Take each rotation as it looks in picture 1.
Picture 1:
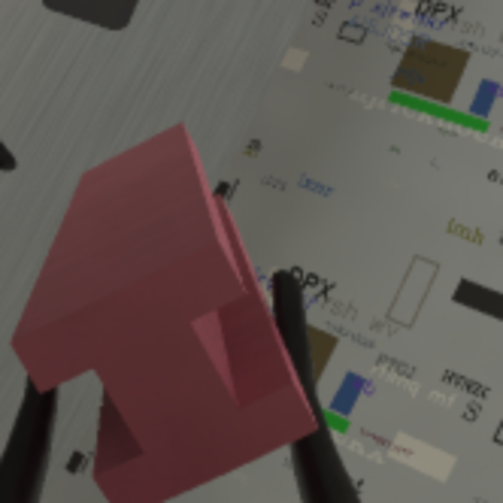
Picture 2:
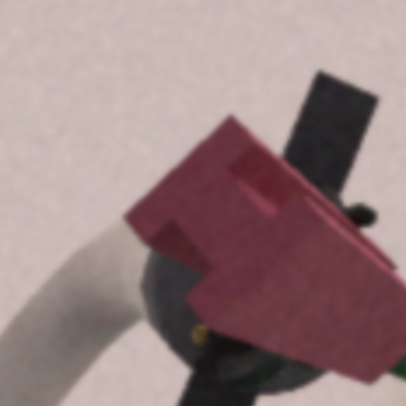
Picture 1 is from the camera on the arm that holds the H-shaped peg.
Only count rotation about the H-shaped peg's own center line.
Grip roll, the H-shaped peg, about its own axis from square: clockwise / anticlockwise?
Anticlockwise

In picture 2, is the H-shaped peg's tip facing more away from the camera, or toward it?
Toward

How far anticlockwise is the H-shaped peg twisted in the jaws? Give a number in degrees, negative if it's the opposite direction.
27
